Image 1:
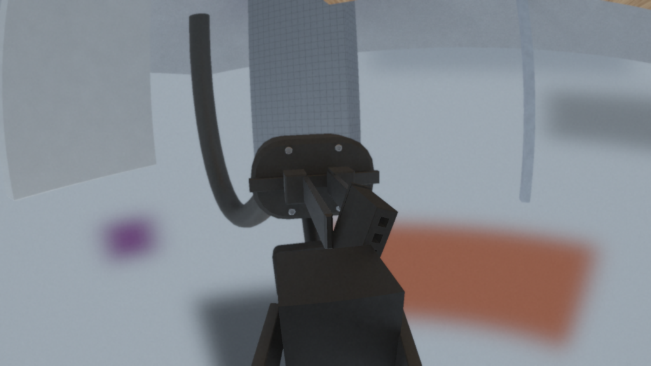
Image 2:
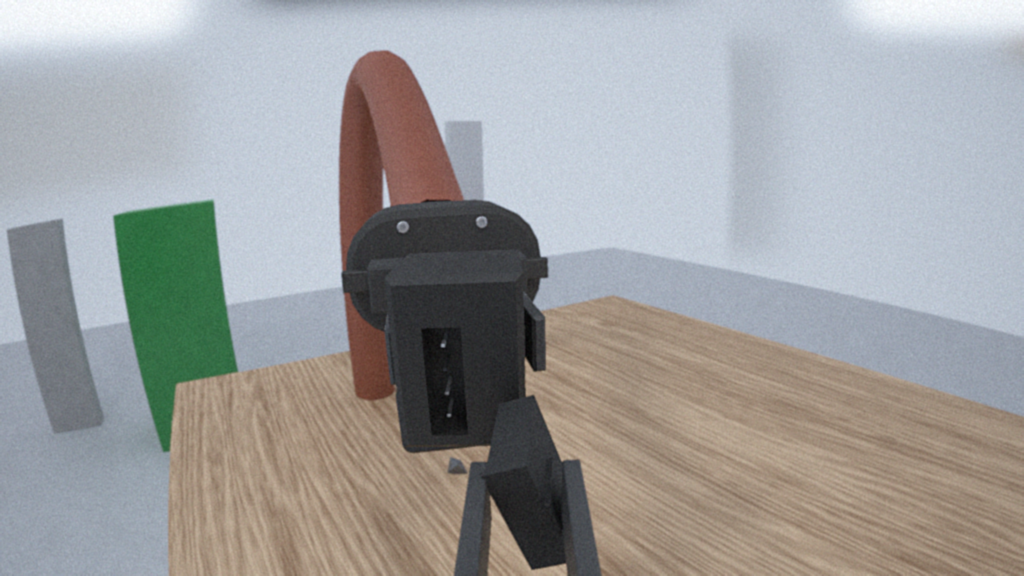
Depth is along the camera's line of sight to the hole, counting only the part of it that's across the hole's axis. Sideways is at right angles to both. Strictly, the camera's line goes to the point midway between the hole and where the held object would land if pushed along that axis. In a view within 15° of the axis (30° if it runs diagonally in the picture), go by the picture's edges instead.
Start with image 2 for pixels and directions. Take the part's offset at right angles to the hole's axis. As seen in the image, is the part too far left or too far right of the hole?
Too far right
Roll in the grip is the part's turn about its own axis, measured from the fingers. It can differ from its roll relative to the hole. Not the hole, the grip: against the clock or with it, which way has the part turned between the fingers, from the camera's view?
against
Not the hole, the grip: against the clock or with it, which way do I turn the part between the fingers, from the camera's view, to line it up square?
with
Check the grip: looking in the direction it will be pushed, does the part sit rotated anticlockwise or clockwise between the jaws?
It sits rotated anticlockwise between the jaws.
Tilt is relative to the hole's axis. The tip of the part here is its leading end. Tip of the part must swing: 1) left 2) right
1
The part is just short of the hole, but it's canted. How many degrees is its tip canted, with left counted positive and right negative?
-6°
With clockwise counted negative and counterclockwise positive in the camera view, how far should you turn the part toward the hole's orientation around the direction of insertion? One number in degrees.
-19°
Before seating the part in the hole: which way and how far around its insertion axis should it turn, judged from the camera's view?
clockwise 19°
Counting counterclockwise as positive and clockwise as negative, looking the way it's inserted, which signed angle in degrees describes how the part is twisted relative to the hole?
19°
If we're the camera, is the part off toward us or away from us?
away from us
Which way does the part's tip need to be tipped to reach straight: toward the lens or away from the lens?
Away from the lens, by 5°.
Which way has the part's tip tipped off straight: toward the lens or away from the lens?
Toward the lens, by 5°.
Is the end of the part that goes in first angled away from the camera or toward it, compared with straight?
toward
